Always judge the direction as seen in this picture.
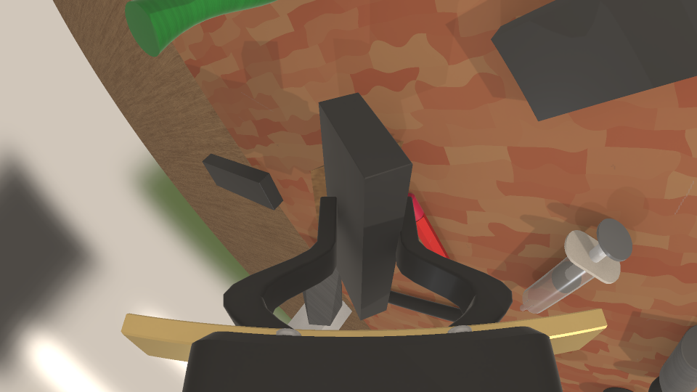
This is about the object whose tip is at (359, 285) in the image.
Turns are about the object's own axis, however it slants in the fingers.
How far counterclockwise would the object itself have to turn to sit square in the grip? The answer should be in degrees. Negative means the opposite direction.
-22
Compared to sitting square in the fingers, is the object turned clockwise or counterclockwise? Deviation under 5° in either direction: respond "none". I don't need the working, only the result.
Counterclockwise
